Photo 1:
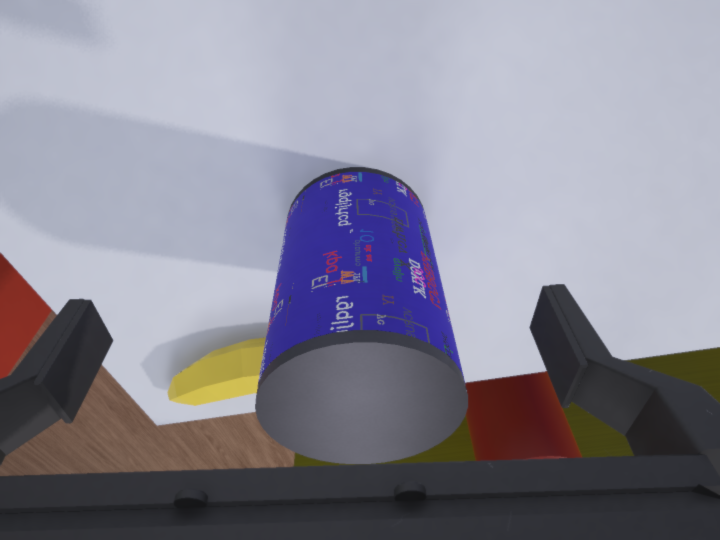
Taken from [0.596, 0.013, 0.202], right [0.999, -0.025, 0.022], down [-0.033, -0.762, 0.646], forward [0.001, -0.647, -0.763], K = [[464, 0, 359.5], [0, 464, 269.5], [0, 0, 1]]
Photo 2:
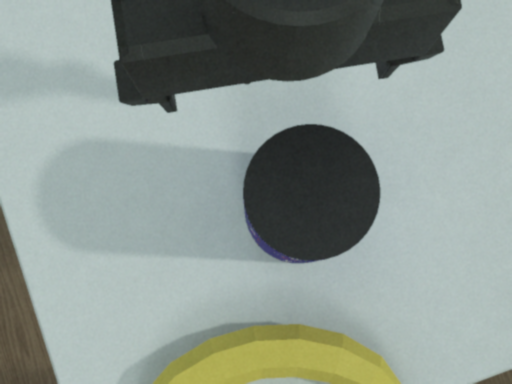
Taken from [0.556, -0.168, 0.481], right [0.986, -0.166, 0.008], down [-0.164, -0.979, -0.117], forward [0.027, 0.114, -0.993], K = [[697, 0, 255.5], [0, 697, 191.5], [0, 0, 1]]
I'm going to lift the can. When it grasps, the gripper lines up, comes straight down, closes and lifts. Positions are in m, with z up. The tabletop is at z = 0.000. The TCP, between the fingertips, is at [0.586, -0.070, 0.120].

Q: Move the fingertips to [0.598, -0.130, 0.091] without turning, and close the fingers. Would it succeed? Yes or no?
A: Yes

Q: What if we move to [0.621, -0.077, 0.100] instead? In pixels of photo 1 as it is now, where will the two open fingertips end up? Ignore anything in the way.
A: [261, 282] and [629, 270]

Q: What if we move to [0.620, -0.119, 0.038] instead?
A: [292, 260] and [529, 253]

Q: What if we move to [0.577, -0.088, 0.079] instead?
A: [144, 271] and [459, 262]
